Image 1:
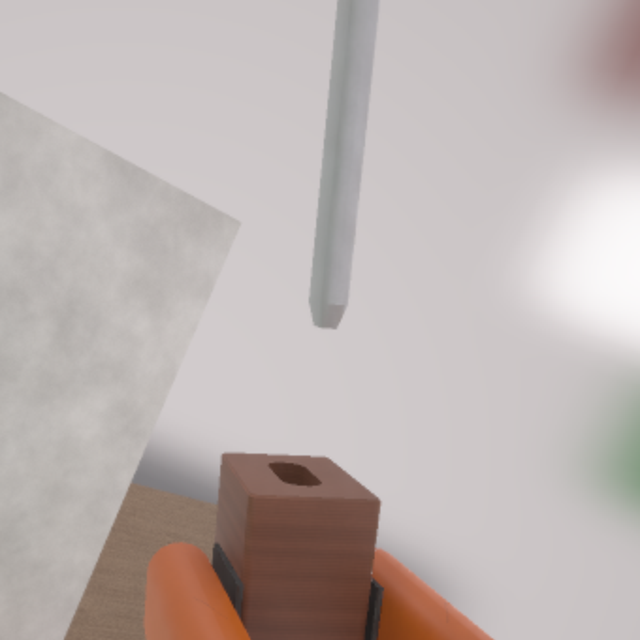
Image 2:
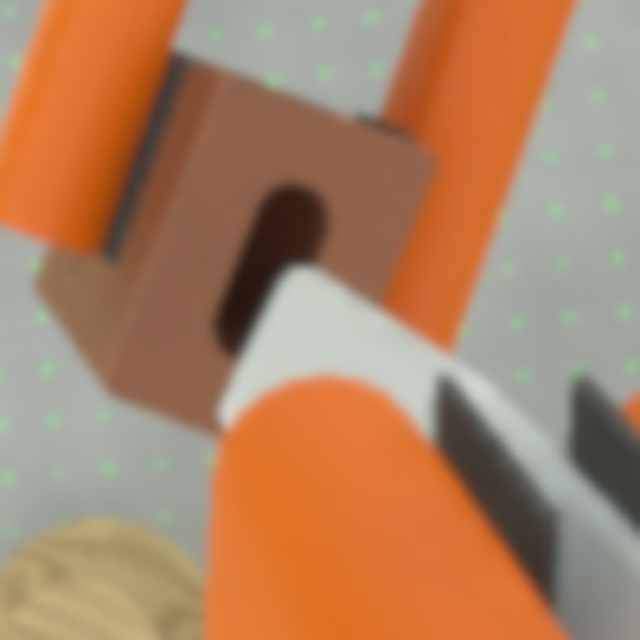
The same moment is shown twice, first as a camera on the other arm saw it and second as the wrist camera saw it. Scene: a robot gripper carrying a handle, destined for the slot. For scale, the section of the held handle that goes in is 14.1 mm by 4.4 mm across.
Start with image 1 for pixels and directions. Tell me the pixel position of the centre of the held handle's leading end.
(325, 327)
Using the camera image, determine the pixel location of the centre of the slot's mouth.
(293, 473)
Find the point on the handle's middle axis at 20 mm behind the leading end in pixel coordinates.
(337, 203)
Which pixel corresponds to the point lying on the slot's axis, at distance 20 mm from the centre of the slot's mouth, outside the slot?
(305, 355)
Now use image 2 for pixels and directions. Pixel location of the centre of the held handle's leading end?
(268, 345)
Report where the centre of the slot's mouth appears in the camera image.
(271, 273)
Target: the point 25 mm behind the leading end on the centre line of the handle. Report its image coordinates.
(338, 406)
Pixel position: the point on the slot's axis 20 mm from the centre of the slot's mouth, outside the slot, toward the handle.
(319, 308)
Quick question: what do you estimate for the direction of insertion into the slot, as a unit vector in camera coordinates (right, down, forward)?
[-0.10, -0.04, 0.99]
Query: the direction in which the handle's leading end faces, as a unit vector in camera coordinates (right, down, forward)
[-0.10, -0.04, 0.99]
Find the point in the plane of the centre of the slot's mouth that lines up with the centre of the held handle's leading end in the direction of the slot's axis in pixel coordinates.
(214, 298)
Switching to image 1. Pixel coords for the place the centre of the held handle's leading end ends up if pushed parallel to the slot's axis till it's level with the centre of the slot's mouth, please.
(310, 469)
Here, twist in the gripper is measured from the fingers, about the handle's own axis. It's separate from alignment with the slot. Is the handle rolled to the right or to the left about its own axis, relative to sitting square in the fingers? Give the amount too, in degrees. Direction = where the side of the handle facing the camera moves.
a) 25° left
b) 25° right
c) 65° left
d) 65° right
a
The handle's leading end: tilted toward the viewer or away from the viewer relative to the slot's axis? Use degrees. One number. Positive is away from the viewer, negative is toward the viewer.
0
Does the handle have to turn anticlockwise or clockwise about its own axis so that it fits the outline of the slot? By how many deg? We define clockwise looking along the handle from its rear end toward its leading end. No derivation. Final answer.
4° anticlockwise
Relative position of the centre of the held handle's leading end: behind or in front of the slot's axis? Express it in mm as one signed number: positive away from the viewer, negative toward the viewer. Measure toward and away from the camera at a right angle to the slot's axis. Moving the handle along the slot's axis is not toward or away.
4.7
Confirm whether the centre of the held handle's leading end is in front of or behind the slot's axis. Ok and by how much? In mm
4.7 mm behind
